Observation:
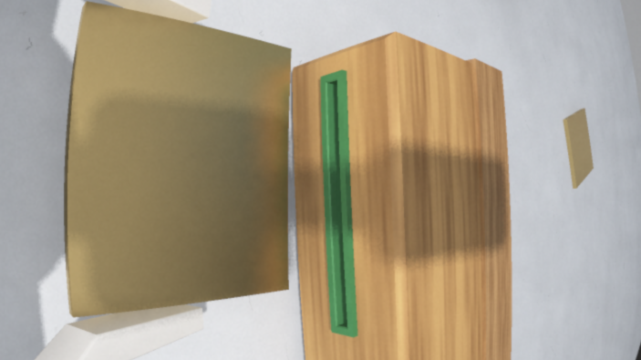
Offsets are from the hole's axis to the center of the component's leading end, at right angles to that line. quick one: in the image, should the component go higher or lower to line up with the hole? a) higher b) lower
b
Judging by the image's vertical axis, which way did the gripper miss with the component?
Up
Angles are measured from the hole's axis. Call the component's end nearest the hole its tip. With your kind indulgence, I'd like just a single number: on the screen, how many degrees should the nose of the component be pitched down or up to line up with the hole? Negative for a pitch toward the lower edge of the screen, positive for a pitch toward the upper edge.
+2°
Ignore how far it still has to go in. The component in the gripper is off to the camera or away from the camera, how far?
Away from the camera, 10.2 mm.
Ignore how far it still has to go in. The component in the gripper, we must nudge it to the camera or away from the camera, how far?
To the camera, 10.2 mm.
